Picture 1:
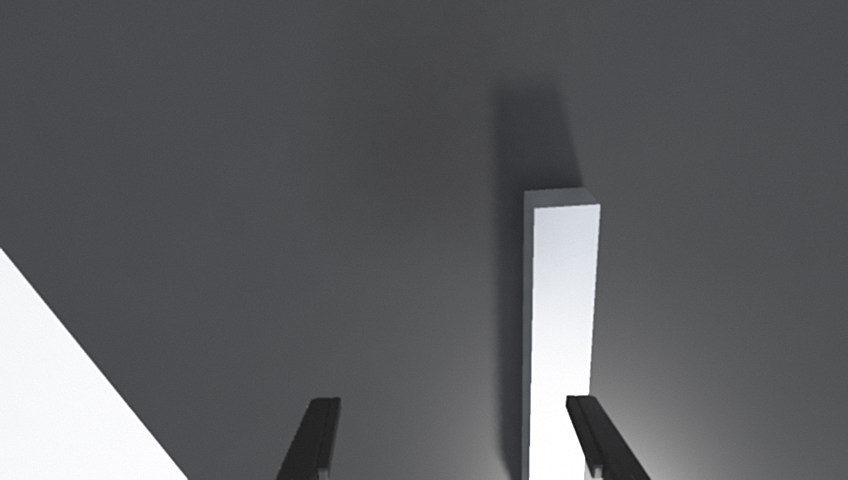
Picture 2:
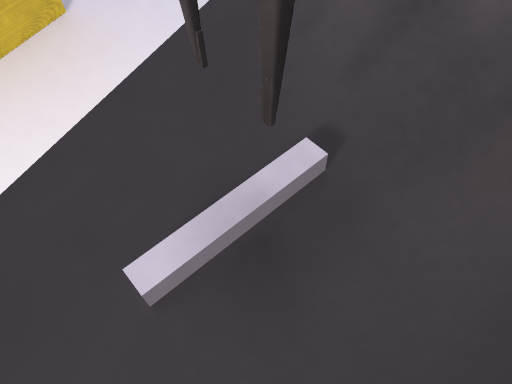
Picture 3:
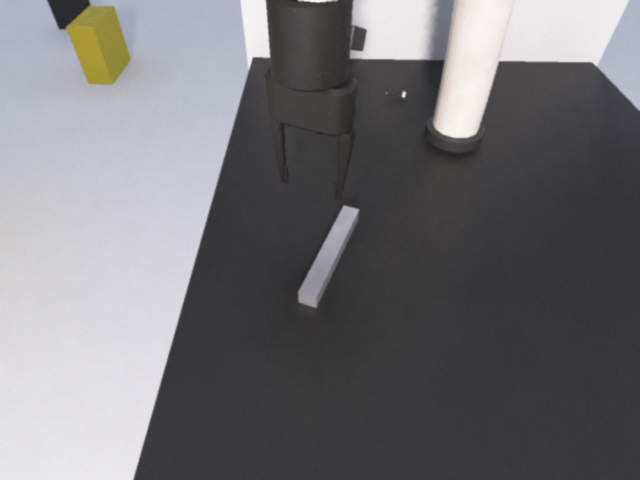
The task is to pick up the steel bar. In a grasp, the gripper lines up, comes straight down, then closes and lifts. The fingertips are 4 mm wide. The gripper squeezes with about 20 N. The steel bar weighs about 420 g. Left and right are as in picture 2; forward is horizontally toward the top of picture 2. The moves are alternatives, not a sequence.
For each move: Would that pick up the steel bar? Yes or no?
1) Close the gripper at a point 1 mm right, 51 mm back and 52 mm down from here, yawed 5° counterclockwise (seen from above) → Yes
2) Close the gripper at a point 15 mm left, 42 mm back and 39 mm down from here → No
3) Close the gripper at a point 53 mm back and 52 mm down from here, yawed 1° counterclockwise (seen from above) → Yes
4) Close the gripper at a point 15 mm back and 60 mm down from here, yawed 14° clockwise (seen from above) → No
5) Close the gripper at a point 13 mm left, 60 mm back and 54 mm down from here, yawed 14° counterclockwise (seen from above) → Yes
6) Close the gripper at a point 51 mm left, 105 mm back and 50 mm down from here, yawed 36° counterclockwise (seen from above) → No
